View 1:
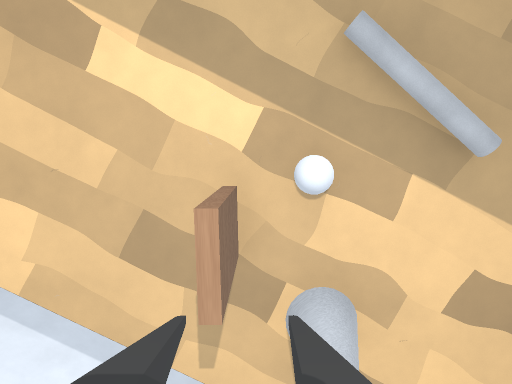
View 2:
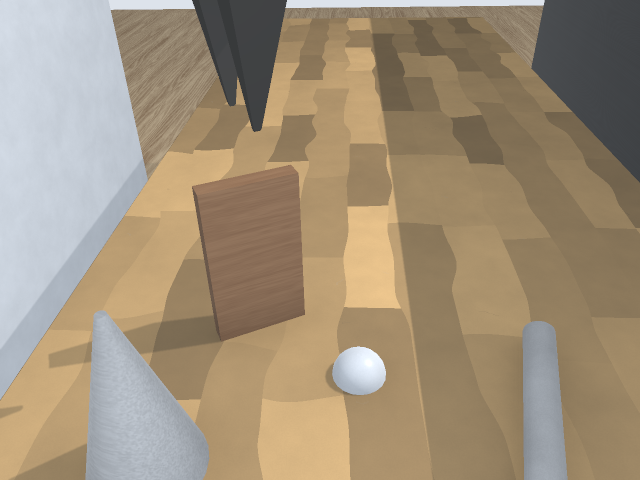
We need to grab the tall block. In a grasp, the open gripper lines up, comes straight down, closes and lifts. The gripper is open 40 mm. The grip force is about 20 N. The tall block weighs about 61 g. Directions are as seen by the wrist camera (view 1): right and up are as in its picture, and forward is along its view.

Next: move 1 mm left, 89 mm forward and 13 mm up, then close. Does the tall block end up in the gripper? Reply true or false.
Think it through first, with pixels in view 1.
Open fingertips: (213, 246) and (272, 245)
Their height above the table: 76 mm
Way in: a finger hits the tall block at (201, 272).
Answer: false

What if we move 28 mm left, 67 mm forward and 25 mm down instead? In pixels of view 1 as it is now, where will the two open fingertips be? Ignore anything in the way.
(163, 315) and (229, 315)

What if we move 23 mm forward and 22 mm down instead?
(197, 347) and (283, 346)

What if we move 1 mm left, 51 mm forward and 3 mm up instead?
(203, 276) and (276, 275)

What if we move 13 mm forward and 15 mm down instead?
(192, 341) and (285, 341)
